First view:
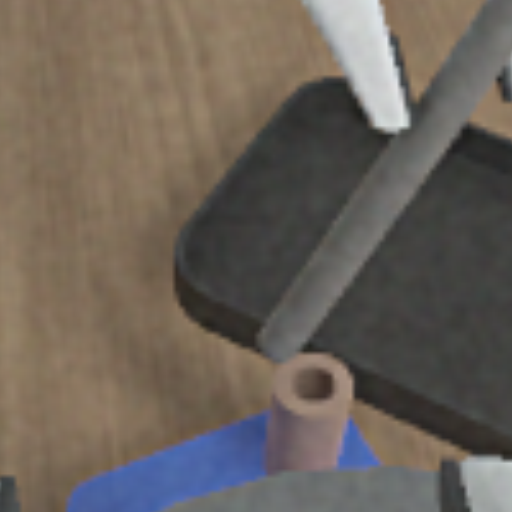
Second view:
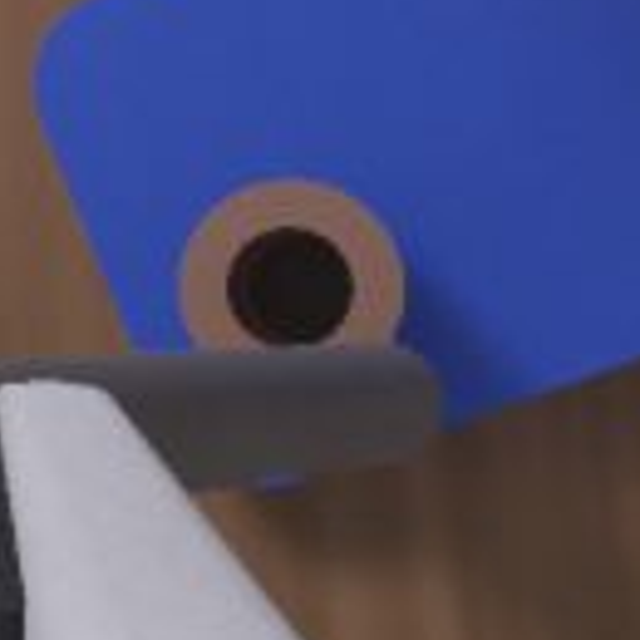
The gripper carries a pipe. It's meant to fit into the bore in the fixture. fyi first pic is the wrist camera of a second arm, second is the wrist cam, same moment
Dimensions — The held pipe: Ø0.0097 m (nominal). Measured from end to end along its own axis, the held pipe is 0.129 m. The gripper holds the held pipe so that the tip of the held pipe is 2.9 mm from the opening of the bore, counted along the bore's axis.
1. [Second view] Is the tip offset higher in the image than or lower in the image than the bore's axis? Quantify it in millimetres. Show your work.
Tip at (383, 402), bore at (289, 288)
Gap along the axis ≈ 2.9 mm
Pushed straight in, it lands at (384, 400)
Its miss has a component of 111.5 px down in the image
Scale that way ≈ 12.12 px/mm
Offset = 111.5 / 12.12 = 9.2 mm
So: 9.2 mm lower
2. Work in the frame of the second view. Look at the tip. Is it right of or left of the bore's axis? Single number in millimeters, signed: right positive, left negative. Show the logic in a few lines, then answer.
Tip at (383, 402), bore at (289, 288)
Gap along the axis ≈ 2.9 mm
Pushed straight in, it lands at (384, 400)
Its miss has a component of 93.5 px right
Scale that way ≈ 12.64 px/mm
Offset = 93.5 / 12.64 = 7.4 mm
So: 7.4
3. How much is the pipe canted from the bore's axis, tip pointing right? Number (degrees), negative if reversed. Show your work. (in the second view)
Tip at (383, 402)
30 mm back along its center line: (220, 418)
If it were straight, that would be at (377, 423)
The difference has a component of 158.5 px left
At about 15.08 px/mm, that's 158.5 / 15.08 = 10.5 mm
Its back end leans asin(10.5 / 30) = 20° that way, so its tip points right
So: 20
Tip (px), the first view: (277, 345)
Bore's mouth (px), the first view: (313, 384)
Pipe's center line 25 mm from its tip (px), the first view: (326, 275)
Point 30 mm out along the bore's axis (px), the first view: (328, 297)
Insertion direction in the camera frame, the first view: [0.00, 0.61, 0.79]
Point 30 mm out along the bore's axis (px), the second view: (265, 287)
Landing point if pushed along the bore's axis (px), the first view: (276, 353)
